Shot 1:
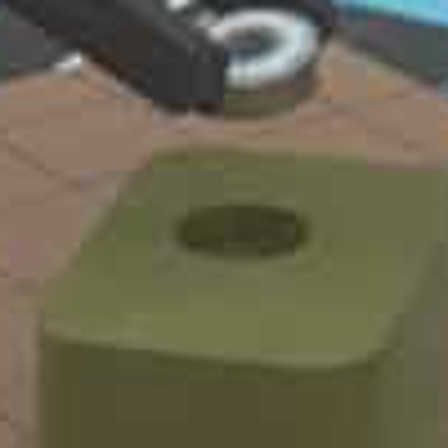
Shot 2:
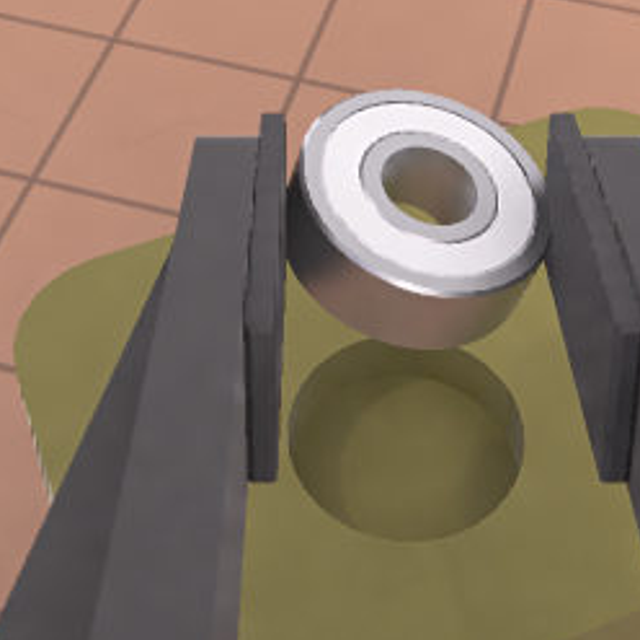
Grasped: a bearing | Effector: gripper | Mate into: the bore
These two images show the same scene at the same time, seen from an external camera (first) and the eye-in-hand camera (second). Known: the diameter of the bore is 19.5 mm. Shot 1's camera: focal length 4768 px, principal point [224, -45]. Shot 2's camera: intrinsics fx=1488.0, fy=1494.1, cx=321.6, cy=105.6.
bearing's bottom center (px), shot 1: [256, 82]
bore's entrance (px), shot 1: [242, 231]
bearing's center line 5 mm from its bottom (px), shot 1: [250, 52]
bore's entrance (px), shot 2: [405, 432]
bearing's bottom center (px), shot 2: [403, 240]
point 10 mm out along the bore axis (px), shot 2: [410, 362]
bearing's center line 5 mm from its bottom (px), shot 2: [424, 197]
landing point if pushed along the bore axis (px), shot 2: [393, 412]
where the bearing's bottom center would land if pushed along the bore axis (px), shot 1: [257, 232]

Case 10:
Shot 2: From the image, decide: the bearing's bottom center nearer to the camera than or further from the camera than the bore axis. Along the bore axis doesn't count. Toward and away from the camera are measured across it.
further

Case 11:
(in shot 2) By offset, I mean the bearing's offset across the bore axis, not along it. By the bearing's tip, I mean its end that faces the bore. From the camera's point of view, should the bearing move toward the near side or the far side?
Toward the near side.

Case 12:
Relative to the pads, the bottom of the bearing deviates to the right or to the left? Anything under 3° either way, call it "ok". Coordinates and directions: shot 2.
left

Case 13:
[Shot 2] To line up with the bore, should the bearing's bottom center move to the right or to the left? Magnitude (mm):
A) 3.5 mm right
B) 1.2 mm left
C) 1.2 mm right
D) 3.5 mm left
C

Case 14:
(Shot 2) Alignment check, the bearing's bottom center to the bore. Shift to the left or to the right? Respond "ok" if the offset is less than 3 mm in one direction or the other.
ok

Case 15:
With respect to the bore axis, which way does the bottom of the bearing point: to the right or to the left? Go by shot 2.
left

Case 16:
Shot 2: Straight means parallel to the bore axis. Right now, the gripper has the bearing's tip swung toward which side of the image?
Left

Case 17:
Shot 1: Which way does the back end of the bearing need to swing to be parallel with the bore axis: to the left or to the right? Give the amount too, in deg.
9° right

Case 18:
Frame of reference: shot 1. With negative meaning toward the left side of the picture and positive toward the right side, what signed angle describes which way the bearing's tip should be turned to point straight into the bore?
-9°
